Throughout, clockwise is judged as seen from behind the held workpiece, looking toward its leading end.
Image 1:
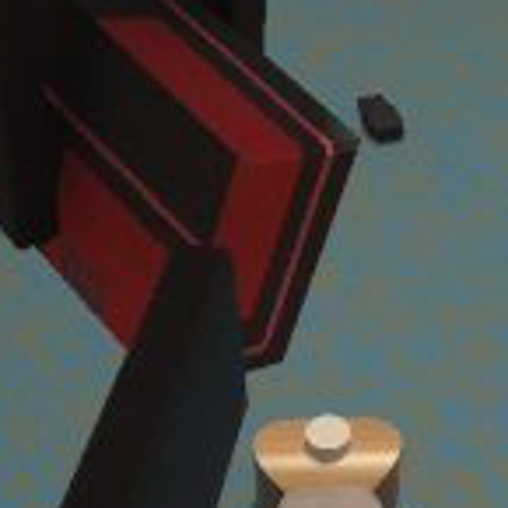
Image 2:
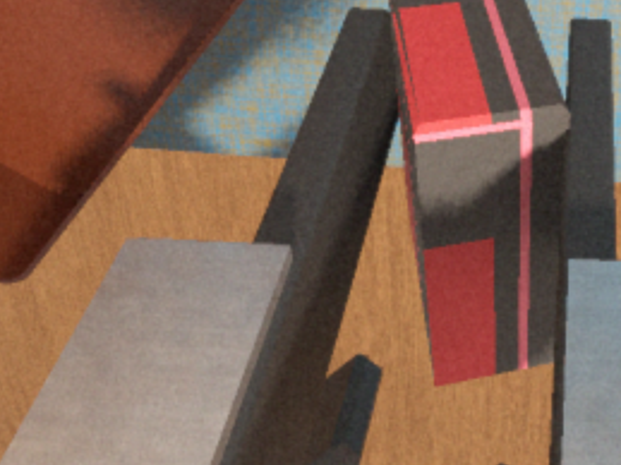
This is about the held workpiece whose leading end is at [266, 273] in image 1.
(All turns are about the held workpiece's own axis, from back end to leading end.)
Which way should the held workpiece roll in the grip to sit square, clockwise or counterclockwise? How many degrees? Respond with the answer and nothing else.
Clockwise, 16°
